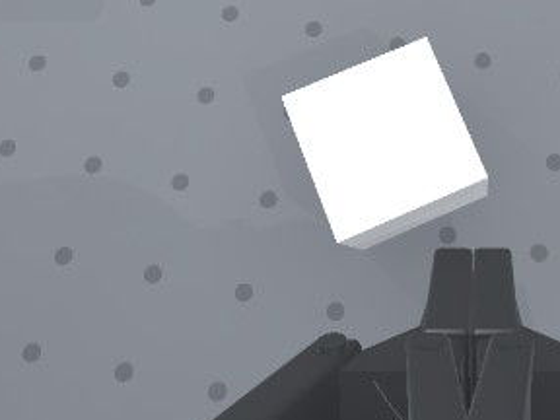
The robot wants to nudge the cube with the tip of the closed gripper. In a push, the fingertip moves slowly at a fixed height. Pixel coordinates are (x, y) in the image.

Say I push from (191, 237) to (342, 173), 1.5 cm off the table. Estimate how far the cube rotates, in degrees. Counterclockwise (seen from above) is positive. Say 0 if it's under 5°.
0
